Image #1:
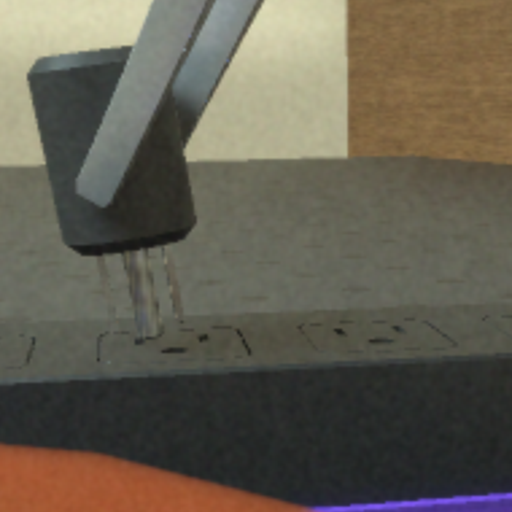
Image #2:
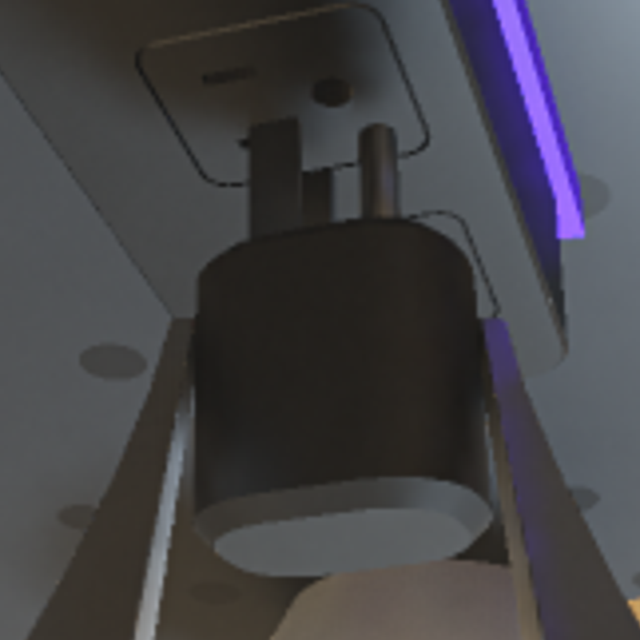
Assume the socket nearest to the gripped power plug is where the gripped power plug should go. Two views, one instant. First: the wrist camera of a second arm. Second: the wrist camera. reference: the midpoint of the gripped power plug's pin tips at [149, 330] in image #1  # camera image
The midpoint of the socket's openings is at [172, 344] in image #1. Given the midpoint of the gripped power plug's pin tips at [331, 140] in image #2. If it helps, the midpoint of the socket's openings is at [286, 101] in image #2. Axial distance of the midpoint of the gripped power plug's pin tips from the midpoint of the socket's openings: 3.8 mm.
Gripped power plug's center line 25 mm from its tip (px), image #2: [336, 322]
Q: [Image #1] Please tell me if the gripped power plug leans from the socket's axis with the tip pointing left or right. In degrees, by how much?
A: 7.7 degrees right
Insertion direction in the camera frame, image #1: [0.00, 0.96, 0.28]
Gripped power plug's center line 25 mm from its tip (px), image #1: [123, 201]
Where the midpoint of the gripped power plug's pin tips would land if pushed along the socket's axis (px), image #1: [150, 350]
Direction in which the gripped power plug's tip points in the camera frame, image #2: [-0.03, -0.88, 0.47]
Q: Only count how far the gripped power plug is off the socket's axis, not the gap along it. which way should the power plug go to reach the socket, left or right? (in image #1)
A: right
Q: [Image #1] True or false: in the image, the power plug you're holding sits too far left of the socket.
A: True
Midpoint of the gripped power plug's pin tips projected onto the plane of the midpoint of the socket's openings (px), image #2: [332, 117]
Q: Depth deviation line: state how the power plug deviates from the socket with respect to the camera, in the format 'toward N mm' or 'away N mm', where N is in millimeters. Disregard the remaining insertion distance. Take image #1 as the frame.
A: toward 4.7 mm
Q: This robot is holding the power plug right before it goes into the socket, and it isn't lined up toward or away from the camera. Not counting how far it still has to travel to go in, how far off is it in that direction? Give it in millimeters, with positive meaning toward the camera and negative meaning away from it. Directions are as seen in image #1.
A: +4.7 mm
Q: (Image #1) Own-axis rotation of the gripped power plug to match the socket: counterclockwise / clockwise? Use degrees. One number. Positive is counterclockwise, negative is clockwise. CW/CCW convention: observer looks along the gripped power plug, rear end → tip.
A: -1.6
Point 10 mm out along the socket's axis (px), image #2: [283, 164]
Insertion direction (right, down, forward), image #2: [0.02, -0.81, 0.58]
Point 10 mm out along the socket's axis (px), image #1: [170, 294]
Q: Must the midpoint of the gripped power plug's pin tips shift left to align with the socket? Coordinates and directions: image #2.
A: Yes
